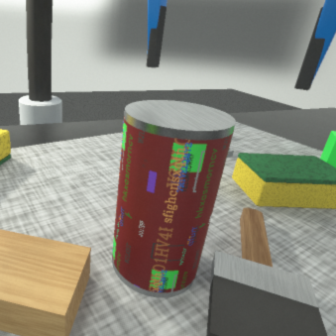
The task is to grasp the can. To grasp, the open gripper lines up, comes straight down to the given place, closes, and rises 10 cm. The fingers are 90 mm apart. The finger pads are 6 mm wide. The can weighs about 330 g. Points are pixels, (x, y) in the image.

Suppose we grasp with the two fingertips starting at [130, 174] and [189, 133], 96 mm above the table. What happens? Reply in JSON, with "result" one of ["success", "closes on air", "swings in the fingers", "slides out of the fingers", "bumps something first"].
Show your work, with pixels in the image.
Way in: clear.
The fingers overlap it by 26 mm from their tips.
Width at the pads: 65 mm
Once gripped, the pads press on it about 5° from head-on.
Weight: about 330 g
Center of mass: [164, 197], 5 mm horizontally from the middle of where it's gripped
The pads can hold that.
Answer: {"result": "success"}
